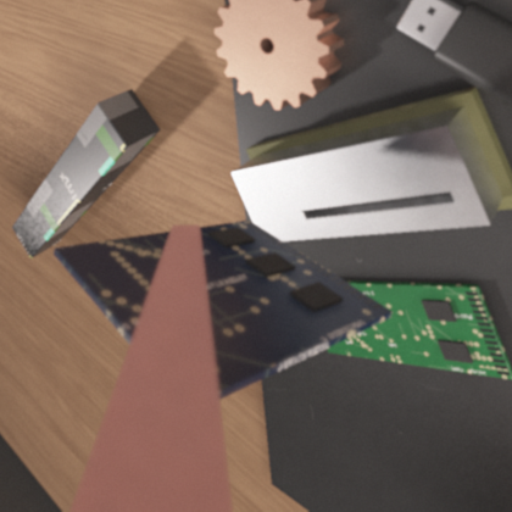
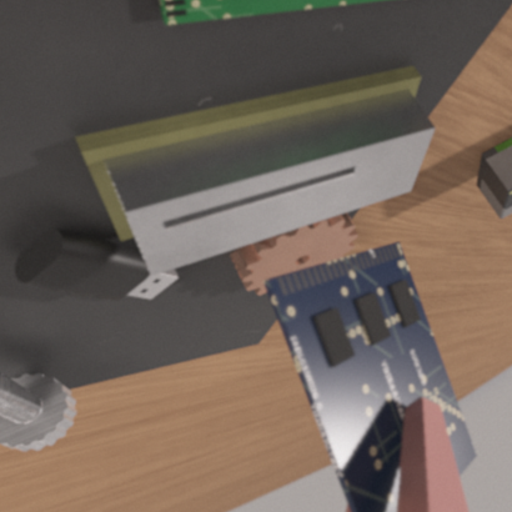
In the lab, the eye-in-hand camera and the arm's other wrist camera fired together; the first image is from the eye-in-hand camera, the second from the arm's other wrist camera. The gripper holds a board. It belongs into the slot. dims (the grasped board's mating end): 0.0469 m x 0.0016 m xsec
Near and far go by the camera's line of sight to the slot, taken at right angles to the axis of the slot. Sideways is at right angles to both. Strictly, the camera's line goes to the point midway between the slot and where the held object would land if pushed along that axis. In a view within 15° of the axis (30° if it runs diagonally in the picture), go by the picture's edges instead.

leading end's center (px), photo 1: (311, 262)
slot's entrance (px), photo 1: (369, 207)
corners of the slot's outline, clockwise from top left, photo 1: (301, 211), (450, 192), (454, 202), (305, 219)
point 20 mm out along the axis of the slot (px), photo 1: (337, 244)
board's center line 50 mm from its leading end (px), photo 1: (160, 302)
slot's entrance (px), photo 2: (267, 196)
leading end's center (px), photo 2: (341, 257)
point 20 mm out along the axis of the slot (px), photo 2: (303, 262)
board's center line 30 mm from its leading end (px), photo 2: (387, 380)
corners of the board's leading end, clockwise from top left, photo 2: (264, 280), (269, 278), (398, 241), (393, 243)
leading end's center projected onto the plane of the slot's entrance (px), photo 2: (297, 180)
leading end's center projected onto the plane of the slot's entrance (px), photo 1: (350, 218)
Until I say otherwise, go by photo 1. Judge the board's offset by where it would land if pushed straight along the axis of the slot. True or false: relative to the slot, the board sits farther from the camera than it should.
True
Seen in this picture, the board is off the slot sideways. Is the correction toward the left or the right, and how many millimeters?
Toward the right, 2 mm
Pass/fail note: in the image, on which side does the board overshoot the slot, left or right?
Left
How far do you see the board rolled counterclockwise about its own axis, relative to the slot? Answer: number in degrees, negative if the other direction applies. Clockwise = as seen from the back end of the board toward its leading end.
-31
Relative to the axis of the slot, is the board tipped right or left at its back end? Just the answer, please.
left
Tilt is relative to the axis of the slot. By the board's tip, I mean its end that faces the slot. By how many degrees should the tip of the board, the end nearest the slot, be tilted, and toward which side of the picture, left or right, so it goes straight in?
18° to the left
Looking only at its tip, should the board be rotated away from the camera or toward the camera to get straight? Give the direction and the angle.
Toward the camera, 14°
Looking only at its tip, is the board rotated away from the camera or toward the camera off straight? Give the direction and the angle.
Away from the camera, 14°
